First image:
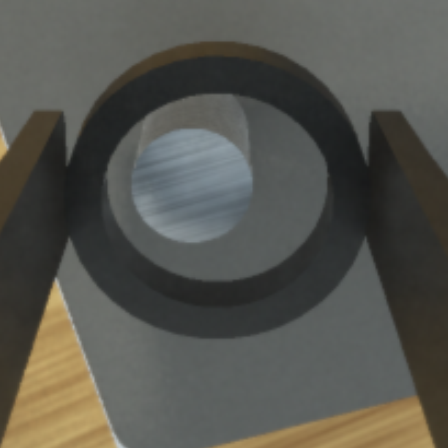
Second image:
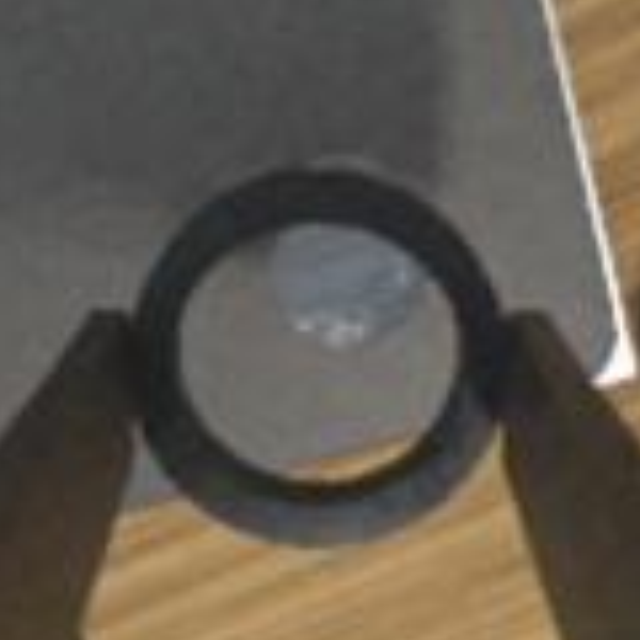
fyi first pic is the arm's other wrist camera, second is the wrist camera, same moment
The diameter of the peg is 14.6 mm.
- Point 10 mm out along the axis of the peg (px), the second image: (353, 298)

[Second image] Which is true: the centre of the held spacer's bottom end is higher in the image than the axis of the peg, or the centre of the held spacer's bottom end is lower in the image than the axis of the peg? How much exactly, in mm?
Lower, 4.3 mm

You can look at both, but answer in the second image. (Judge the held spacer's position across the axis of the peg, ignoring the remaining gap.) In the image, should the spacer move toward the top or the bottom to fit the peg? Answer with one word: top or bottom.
top
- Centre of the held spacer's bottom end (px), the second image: (318, 350)

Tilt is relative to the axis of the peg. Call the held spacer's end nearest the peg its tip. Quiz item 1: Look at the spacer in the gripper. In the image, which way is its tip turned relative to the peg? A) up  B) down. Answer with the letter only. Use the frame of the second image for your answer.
B
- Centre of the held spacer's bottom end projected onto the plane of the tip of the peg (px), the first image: (217, 152)
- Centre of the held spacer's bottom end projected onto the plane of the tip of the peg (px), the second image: (318, 316)
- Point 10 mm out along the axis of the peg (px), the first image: (190, 215)
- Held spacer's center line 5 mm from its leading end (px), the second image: (318, 365)
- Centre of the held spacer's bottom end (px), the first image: (217, 182)
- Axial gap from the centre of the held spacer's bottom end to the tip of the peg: 11.2 mm
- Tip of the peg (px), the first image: (191, 186)
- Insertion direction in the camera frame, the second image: [0.00, -0.32, 0.95]
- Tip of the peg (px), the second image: (350, 271)
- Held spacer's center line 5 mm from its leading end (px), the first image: (217, 199)
